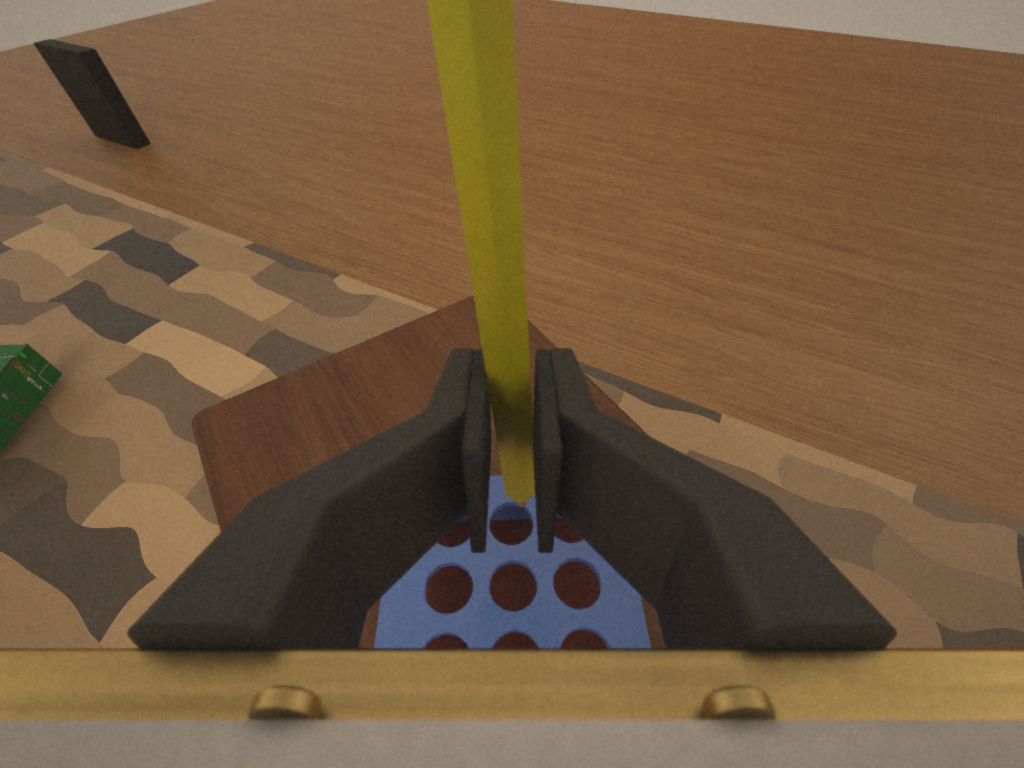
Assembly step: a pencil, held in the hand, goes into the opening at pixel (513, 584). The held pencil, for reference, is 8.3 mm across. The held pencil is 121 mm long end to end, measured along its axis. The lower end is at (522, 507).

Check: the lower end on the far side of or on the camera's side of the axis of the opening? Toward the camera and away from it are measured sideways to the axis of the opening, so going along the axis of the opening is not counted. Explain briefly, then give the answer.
Lower end at (522, 507), opening at (513, 584)
Gap along the axis ≈ 23.0 mm
Pushed straight in, it lands at (521, 540)
Its miss has a component of 44.4 px away from the camera
Scale that way ≈ 3.56 px/mm
Offset = 44.4 / 3.56 = 12.5 mm
So: Far side
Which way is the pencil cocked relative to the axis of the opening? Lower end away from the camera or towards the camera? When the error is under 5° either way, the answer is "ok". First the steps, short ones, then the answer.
If it were straight, the pencil would be seen about 24° from end-on
It's seen about 26° from end-on
Its upper end leans 26 - 24 = 2° away from the camera, so its lower end points towards the camera
So: ok
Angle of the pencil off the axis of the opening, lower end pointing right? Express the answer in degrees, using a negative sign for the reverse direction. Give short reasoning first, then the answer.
Lower end at (522, 507)
50 mm back along its center line: (509, 378)
If it were straight, that would be at (527, 381)
The difference has a component of 18.5 px left
At about 5.82 px/mm, that's 18.5 / 5.82 = 3.2 mm
Its upper end leans asin(3.2 / 50) = 4° that way, so its lower end points right
So: 4
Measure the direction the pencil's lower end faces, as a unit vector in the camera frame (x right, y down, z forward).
[0.06, 0.65, 0.76]
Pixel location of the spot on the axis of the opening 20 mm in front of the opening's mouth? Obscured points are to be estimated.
(513, 560)
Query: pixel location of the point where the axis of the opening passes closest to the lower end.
(513, 556)
